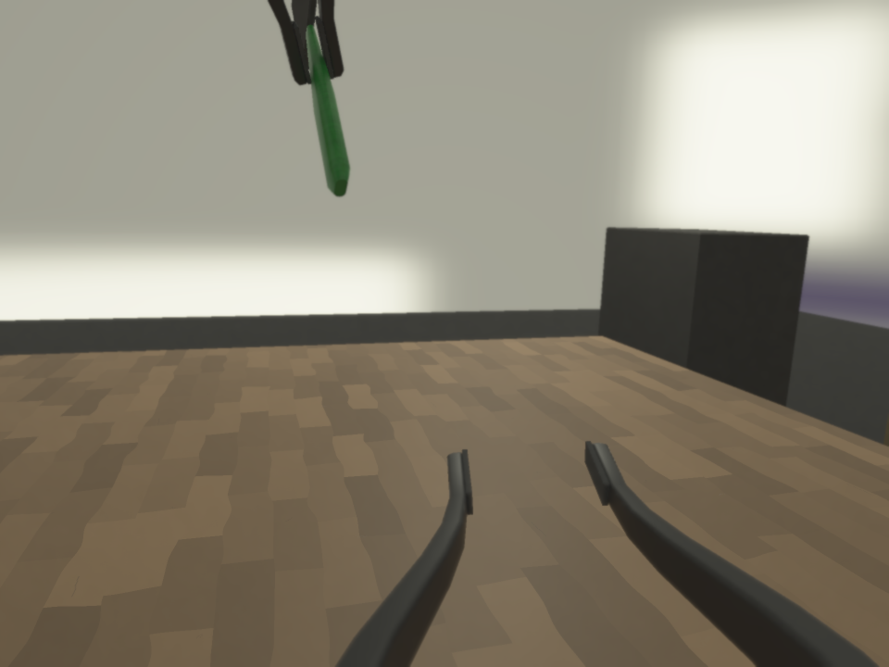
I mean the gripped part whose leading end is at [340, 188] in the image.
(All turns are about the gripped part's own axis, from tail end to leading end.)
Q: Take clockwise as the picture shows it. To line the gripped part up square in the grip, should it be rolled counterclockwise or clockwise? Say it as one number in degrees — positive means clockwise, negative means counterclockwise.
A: -16
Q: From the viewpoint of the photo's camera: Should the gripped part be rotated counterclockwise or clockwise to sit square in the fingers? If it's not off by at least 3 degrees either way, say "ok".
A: Counterclockwise
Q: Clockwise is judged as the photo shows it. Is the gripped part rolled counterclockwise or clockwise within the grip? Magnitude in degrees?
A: Clockwise, 16 degrees
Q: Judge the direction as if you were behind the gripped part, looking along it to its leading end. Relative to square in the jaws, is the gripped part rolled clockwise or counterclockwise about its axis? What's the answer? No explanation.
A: Counterclockwise
